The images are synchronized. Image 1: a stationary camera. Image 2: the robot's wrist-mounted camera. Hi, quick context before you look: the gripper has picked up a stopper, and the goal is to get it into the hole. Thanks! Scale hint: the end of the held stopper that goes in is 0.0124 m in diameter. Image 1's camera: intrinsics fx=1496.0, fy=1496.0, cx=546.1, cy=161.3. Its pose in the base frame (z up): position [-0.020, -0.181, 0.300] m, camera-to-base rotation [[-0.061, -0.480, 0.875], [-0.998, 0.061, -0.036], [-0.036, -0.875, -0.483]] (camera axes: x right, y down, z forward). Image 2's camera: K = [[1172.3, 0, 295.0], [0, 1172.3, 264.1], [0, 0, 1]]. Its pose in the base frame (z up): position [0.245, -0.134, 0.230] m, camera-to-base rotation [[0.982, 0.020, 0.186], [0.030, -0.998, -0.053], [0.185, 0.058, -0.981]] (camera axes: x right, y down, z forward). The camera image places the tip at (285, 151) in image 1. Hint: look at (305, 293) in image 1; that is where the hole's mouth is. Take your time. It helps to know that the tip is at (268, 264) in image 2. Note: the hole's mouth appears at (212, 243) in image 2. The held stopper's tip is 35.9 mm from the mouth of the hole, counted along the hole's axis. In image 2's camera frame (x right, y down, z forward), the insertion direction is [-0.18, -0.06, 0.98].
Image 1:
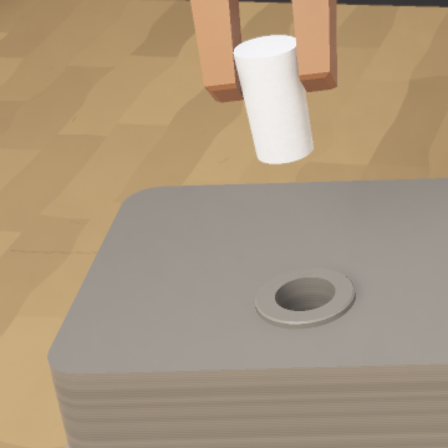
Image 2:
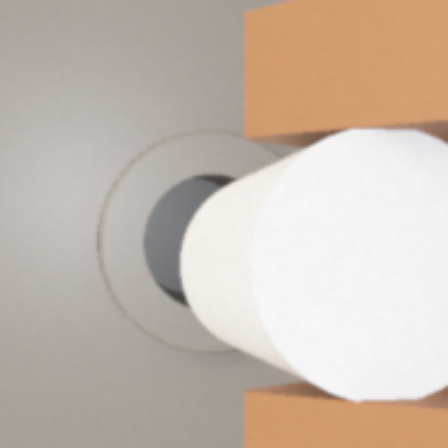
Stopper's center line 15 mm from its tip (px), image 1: (272, 85)
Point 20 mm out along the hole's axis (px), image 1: (294, 216)
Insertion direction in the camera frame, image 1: [0.04, 0.88, 0.48]
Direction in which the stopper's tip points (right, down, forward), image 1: [0.10, 0.90, 0.41]
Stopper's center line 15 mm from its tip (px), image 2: (334, 264)
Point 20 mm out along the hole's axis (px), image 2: (241, 253)
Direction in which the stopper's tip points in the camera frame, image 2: [-0.26, 0.00, 0.97]
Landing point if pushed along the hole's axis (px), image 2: (207, 243)
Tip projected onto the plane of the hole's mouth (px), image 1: (305, 295)
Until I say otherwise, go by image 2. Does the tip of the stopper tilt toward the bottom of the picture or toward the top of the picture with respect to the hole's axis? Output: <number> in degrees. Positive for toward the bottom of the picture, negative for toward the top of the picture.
3
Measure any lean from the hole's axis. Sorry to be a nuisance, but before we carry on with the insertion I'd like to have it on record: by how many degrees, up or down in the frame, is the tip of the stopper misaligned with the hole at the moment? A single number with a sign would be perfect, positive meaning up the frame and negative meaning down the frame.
-3°
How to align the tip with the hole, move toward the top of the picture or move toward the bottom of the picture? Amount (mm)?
0.0 mm
